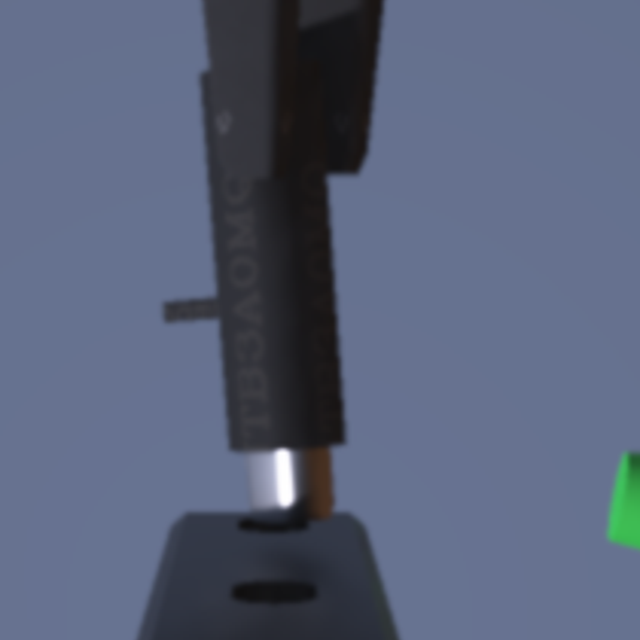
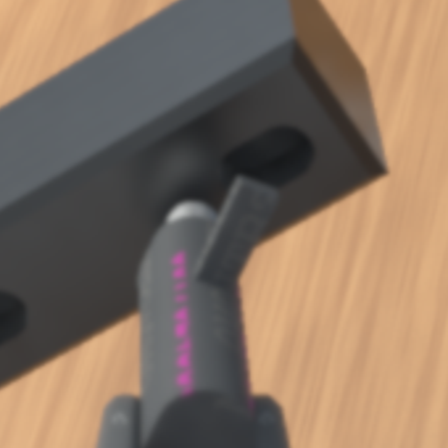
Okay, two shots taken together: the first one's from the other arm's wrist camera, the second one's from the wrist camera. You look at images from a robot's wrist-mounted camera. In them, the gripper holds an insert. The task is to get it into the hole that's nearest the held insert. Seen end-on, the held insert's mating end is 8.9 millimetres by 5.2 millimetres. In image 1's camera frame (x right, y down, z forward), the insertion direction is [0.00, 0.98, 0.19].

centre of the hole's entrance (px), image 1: (273, 524)
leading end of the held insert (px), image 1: (292, 519)
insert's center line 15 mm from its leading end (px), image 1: (279, 342)
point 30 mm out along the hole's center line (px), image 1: (273, 186)
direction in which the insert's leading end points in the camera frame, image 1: [0.08, 0.99, 0.14]
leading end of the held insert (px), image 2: (185, 236)
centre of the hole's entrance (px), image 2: (266, 163)
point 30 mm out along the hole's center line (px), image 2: (287, 339)
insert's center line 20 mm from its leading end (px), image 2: (191, 337)
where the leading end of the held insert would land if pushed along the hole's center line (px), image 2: (185, 225)
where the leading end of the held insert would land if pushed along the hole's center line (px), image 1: (292, 542)
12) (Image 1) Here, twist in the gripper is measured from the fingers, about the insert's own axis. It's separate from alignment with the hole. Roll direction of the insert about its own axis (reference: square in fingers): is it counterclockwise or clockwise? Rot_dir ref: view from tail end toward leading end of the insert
clockwise
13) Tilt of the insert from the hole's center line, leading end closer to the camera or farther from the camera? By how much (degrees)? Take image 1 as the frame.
3° closer
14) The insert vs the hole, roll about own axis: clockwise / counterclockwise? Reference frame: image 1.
counterclockwise
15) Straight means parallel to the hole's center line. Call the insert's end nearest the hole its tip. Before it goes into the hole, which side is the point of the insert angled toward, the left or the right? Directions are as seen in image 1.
It's angled toward the right.
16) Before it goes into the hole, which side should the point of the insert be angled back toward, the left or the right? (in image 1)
It should be angled back toward the left.
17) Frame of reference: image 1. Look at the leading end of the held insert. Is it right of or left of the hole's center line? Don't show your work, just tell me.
right
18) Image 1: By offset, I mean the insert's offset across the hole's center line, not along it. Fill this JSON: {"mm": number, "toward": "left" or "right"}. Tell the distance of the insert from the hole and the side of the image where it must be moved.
{"mm": 2, "toward": "left"}
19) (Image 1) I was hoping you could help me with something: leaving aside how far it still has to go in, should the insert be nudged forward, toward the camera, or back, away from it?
back
